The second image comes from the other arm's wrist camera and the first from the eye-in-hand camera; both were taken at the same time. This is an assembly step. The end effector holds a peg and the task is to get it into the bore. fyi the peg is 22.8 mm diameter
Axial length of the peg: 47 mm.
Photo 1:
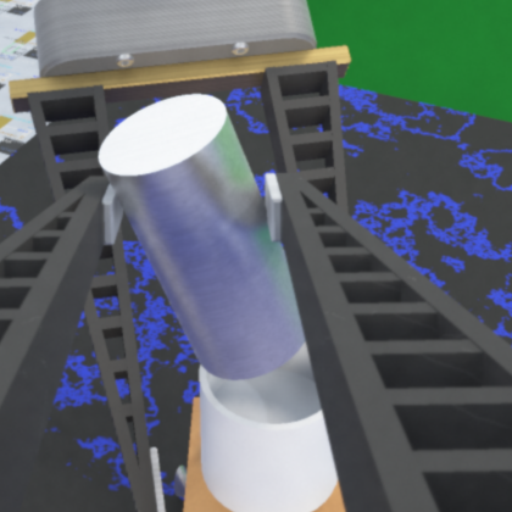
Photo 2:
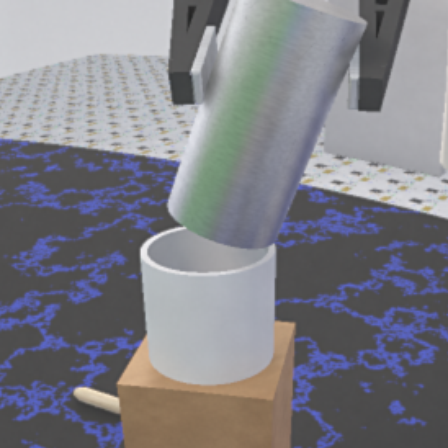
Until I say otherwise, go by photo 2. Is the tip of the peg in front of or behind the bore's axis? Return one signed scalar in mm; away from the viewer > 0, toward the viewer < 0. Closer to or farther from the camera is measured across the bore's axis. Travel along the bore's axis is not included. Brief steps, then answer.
Photo 2: tip at [222, 219], bore at [207, 247]
Photo 1: tip at [253, 333], bore at [272, 372]
Let g be the gap along the axis, d the offset away from photo 2's camera, and s the offset to the right in photo 2
s ≈ 3.2 mm
In photo 2 it looks 5.7 mm out along the axis: 0.92 g + 0.38 d = 5.7
In photo 1 it looks 6.9 mm out along the axis: 0.7 g - 0.69 d - 0.18 s = 6.9
Solving: g = 7.5 mm, d = -3.2 mm
Answer: -3.2
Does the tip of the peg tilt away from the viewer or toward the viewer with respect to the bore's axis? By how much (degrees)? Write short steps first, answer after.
If it were straight, the peg would be seen about 70° from end-on
It's seen about 66° from end-on
Its back end leans 70 - 66 = 4° toward the viewer, so its tip points away from the viewer
Answer: 4° away
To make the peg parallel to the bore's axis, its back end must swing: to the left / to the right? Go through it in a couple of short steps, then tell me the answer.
Tip at [222, 219]
30 mm back along its center line: [273, 82]
If it were straight, that would be at [219, 72]
The difference has a component of 53.7 px to the right
At about 5.5 px/mm, that's 53.7 / 5.5 = 9.8 mm
Its back end leans asin(9.8 / 30) = 19° that way, so its tip points to the left
Answer: Left
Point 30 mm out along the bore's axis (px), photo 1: [276, 248]
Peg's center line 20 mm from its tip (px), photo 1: [217, 254]
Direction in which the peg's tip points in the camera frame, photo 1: [0.34, 0.82, 0.46]
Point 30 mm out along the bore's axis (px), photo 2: [203, 107]
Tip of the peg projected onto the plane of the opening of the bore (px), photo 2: [223, 253]
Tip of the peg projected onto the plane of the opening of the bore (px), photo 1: [252, 362]
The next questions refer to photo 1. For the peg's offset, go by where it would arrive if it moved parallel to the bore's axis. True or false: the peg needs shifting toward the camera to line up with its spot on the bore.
True
